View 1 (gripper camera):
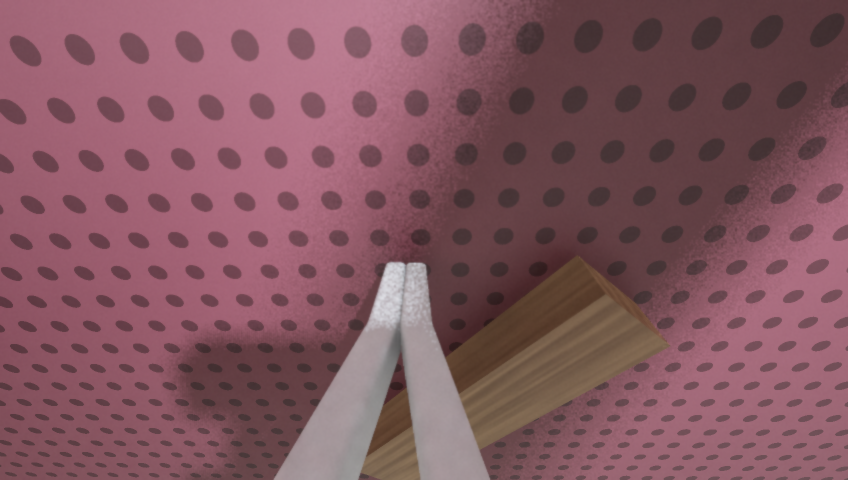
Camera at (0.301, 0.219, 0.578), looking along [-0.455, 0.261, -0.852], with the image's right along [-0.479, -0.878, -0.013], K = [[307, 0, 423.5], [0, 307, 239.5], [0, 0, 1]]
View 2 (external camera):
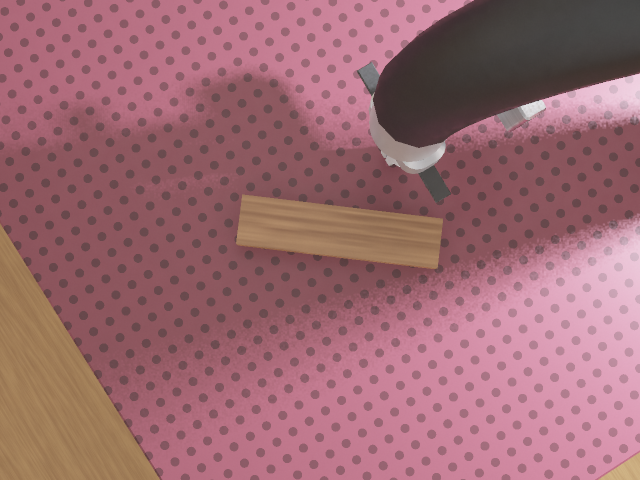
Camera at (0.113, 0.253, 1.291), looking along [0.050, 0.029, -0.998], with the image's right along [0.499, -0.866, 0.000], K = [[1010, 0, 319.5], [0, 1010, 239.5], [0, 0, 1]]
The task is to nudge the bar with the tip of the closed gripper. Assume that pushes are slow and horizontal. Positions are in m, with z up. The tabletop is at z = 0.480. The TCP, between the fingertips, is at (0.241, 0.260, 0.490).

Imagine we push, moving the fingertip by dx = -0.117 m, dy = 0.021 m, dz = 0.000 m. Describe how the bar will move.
It slides, and turns counterclockwise by about 20° (seen from above).
